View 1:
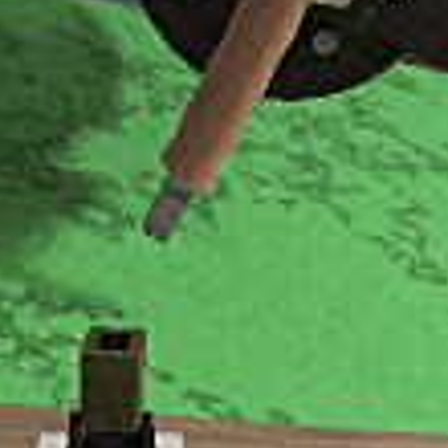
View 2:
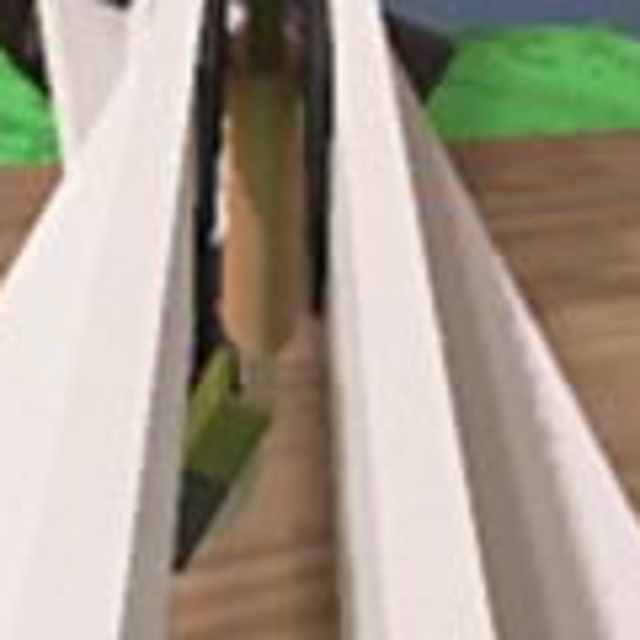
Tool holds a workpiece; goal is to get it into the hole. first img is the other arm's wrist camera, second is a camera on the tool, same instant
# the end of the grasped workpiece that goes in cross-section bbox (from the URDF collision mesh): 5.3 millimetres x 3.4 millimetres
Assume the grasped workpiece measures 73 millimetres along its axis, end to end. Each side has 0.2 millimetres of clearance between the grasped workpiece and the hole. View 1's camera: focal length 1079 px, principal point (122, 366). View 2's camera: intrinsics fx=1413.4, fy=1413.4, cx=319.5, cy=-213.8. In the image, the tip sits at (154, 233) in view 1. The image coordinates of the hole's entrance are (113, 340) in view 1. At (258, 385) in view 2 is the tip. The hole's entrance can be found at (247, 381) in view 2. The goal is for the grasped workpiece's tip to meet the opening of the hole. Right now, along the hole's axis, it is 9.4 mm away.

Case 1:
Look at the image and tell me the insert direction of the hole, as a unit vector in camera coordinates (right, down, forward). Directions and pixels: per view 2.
[-0.46, 0.86, 0.20]
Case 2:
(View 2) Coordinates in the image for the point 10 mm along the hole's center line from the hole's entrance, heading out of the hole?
(289, 310)
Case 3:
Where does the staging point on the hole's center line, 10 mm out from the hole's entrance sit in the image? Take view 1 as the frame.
(113, 259)
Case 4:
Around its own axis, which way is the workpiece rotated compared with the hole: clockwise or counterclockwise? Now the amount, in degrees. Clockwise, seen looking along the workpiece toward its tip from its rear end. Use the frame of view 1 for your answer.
Hard to tell from this view: probably between 18° clockwise and 19° counterclockwise. A closer look or another angle would help.
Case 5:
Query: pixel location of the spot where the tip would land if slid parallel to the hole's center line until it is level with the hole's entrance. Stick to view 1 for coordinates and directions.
(153, 303)
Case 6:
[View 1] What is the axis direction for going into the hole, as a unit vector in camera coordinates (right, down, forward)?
[0.00, 0.92, 0.39]
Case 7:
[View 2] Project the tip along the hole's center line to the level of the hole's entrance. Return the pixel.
(216, 456)
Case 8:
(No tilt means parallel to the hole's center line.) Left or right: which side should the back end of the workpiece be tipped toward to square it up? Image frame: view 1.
Left
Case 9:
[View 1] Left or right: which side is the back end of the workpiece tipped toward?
Right
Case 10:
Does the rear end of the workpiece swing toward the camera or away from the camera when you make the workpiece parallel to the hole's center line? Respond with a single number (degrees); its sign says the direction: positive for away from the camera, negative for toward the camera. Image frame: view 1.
+1
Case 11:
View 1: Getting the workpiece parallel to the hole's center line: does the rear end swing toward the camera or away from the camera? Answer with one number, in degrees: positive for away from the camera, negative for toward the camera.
+1
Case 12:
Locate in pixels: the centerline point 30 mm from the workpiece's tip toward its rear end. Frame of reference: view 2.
(264, 119)
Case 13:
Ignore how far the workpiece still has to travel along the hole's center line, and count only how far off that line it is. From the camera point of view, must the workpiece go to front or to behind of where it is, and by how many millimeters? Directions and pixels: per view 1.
To front, 13 mm
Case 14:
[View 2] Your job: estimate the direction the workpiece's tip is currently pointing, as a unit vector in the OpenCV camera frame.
[-0.03, 0.96, 0.29]
